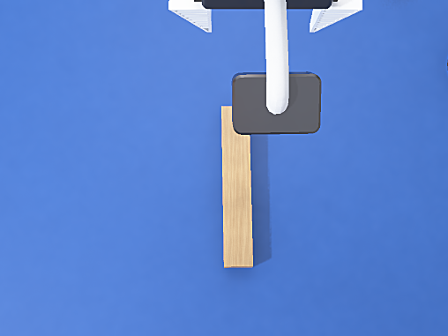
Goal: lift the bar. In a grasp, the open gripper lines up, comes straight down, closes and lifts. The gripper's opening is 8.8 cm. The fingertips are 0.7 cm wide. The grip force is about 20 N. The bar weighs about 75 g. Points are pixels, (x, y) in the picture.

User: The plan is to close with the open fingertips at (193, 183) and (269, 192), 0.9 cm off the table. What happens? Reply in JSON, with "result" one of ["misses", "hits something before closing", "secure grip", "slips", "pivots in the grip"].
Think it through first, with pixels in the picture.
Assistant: Way in: clear.
The fingers overlap it by 1.2 cm from their tips.
Width at the pads: 3.4 cm
Once gripped, the pads press on it about 5° from head-on.
Weight: about 75 g
Center of mass: (236, 185), 0.3 cm horizontally from the middle of where it's gripped
The pads can hold that.
Answer: {"result": "secure grip"}
